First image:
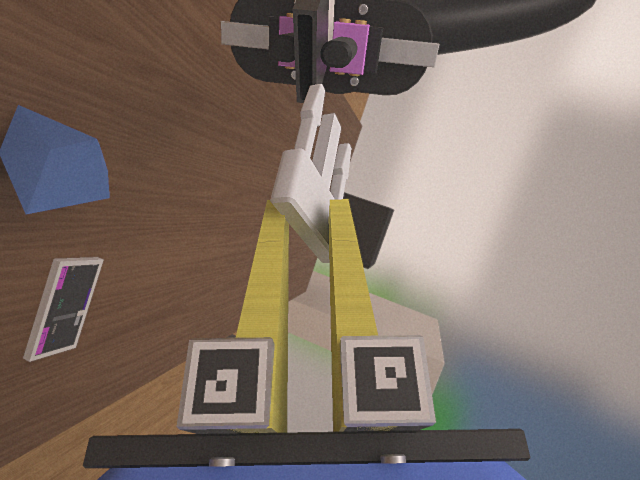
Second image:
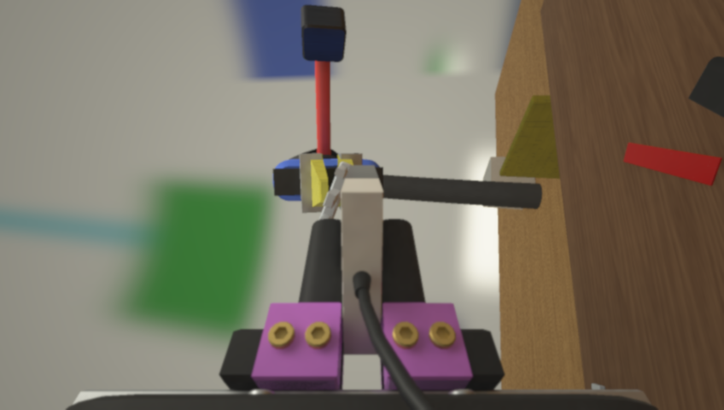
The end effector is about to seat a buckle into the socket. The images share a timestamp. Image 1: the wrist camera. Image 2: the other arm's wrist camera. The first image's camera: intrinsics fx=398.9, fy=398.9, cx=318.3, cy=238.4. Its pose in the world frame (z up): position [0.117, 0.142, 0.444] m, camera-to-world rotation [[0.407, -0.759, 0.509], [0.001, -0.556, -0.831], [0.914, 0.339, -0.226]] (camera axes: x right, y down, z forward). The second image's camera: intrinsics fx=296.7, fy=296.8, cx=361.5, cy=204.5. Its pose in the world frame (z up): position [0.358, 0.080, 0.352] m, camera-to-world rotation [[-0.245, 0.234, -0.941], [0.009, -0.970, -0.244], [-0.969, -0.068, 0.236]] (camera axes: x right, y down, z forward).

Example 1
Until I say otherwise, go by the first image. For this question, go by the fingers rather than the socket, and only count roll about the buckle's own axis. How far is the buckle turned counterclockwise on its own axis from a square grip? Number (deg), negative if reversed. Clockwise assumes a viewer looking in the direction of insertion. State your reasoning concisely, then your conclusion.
Across its leading end, its midline runs from [326, 121] to [338, 119]
Square in the fingers, that would run from [325, 119] to [338, 121]
So it's rolled about 22° counterclockwise
Answer: 22
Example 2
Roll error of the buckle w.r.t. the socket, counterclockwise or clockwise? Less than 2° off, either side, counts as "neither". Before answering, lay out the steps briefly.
Across its leading end, its midline runs from [326, 121] to [338, 119]
Matched to the socket, that would run from [325, 119] to [338, 121]
So it's rolled about 21° counterclockwise
Answer: Counterclockwise
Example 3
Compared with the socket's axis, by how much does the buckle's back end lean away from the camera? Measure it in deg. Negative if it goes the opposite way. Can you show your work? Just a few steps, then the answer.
Leading end at [332, 120]
30 mm back along its center line: [318, 189]
If it were straight, that would be at [317, 182]
The difference has a component of 7.3 px farther from the camera
At about 2.05 px/mm, that's 7.3 / 2.05 = 3.6 mm
Its back end leans asin(3.6 / 30) = 7° that way, so its leading end points closer to the camera
Answer: 7
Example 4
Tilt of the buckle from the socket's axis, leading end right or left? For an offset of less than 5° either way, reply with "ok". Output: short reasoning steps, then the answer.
Leading end at [332, 120]
30 mm back along its center line: [318, 189]
If it were straight, that would be at [317, 182]
The difference has a component of 2.7 px right
At about 3.1 px/mm, that's 2.7 / 3.1 = 0.9 mm
Its back end leans asin(0.9 / 30) = 2° that way, so its leading end points left
Answer: ok
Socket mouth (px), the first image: [305, 61]
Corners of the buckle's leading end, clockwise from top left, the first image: [309, 85], [321, 83], [351, 149], [340, 150]
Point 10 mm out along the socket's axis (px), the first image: [300, 76]
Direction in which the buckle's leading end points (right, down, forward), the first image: [0.17, -0.88, 0.44]
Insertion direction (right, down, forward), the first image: [0.17, -0.82, 0.55]
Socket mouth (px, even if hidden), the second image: [361, 218]
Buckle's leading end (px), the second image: [329, 200]
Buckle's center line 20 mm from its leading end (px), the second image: [333, 196]
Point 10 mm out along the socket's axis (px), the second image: [361, 211]
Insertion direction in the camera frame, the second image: [0.00, 0.24, -0.97]
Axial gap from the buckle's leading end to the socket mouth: 32.7 mm
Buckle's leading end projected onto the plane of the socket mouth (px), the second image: [320, 219]
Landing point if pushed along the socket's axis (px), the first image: [344, 67]
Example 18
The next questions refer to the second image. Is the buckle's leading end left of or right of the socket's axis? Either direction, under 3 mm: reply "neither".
Left
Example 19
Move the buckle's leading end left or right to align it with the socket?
Right
